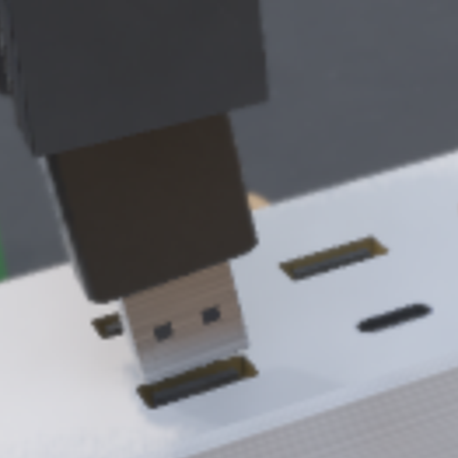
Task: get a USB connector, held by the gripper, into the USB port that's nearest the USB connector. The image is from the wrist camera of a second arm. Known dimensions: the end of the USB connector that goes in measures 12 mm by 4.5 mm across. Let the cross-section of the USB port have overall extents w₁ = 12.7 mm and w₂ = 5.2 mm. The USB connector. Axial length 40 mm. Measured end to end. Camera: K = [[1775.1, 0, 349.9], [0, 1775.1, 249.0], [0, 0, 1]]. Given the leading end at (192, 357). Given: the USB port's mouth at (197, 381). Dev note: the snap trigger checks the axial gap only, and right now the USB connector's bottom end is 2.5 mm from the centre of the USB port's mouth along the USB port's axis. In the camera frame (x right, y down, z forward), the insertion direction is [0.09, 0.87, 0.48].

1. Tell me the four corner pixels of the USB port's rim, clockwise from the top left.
(133, 387), (243, 352), (261, 374), (149, 410)

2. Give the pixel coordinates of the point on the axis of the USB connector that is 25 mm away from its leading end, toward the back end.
(138, 153)

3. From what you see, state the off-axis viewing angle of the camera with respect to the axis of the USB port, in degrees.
58 deg

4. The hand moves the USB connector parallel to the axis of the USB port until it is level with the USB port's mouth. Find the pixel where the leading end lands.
(196, 377)

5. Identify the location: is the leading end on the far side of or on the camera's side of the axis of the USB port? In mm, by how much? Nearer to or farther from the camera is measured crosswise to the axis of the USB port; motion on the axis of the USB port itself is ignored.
Far side, 0.7 mm

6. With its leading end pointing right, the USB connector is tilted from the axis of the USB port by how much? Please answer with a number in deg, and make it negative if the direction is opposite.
5

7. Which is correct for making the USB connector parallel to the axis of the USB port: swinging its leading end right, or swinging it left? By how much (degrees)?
Left, 5 deg

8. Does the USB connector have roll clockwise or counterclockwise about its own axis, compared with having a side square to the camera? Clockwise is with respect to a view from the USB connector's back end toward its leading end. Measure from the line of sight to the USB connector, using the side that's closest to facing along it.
Counterclockwise
